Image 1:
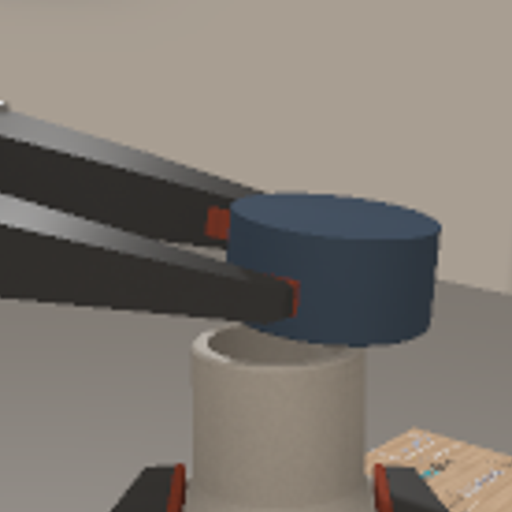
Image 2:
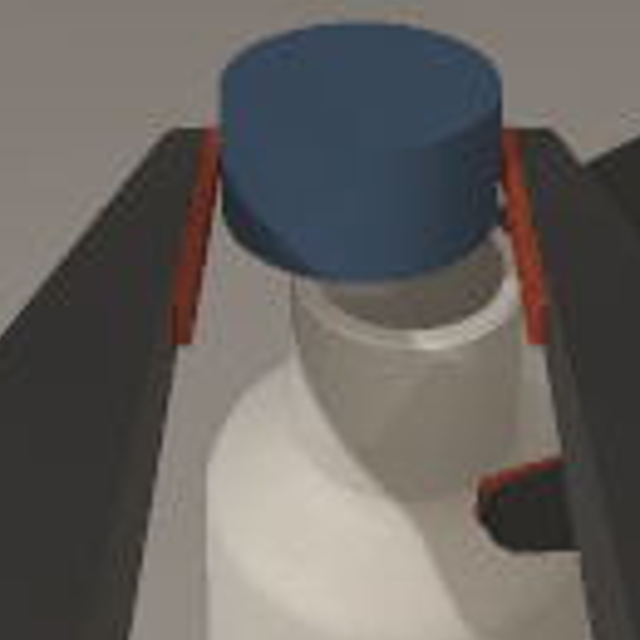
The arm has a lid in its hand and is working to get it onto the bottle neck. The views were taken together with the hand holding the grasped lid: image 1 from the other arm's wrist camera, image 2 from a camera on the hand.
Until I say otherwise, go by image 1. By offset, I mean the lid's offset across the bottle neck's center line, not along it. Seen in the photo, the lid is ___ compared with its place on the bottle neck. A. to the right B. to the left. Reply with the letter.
A

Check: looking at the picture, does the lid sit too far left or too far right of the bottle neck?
Too far right

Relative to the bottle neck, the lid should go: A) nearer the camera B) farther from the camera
A

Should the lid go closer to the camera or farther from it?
Closer

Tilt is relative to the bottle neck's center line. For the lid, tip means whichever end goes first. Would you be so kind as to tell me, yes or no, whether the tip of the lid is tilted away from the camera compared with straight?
Yes

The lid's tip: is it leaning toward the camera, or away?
away

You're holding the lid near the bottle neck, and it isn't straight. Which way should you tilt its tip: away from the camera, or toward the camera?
toward

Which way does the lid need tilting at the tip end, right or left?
Right

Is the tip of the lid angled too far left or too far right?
Too far left
